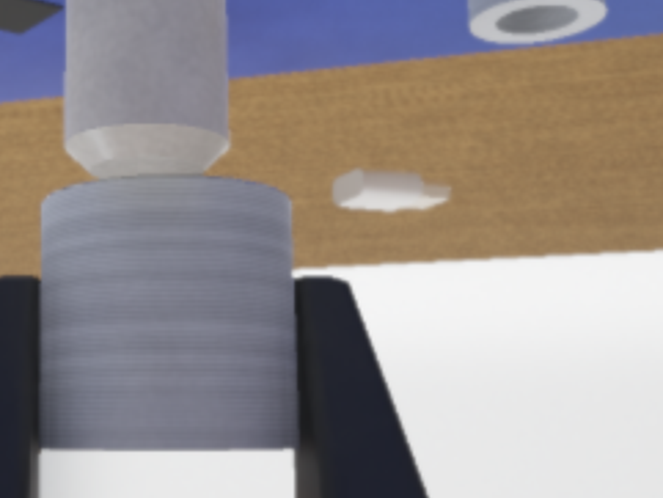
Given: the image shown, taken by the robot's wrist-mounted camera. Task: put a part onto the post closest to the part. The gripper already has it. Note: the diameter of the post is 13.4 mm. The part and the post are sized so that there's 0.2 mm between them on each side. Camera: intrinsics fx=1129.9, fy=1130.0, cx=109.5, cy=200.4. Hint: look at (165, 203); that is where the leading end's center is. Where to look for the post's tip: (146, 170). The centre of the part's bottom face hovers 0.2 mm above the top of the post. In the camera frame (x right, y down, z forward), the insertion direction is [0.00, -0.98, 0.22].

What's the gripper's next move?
Shift the part 1.6 mm left and 11.6 mm closer to the camera. Then guide it straight on.
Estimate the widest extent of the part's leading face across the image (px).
248
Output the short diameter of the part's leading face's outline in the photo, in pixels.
54
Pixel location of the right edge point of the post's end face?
(204, 170)
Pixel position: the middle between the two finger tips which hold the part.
(166, 285)
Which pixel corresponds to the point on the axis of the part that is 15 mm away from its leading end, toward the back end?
(167, 370)
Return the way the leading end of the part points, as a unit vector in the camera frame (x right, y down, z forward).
[0.00, -0.98, 0.22]
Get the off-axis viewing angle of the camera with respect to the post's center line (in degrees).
76
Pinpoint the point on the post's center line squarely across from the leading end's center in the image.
(146, 172)
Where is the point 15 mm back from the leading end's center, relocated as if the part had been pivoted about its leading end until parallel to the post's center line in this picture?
(167, 370)
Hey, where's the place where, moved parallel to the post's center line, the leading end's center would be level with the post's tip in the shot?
(165, 201)
